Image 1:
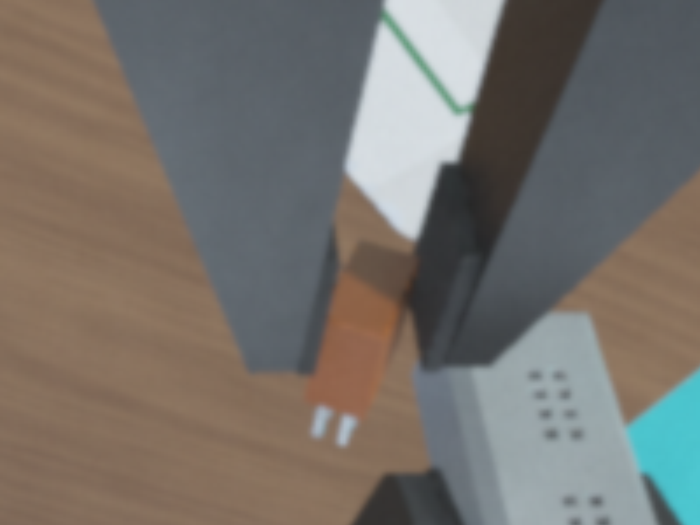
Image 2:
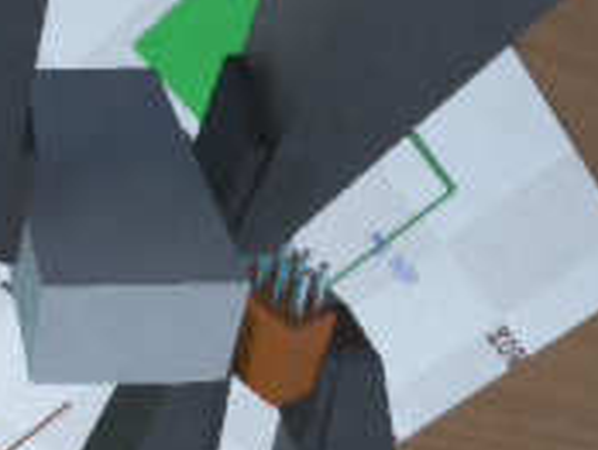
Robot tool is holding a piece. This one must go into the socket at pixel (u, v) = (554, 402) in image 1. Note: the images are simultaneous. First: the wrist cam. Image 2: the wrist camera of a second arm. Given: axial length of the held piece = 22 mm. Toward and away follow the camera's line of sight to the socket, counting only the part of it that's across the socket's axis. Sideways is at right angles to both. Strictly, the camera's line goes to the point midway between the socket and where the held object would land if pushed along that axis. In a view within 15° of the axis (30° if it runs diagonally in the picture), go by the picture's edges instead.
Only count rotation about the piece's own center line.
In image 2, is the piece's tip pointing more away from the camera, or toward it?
Toward

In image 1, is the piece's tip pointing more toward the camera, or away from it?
Away

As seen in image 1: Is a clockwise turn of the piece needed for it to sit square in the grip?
No

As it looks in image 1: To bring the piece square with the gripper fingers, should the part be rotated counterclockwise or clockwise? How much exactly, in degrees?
26 degrees counterclockwise
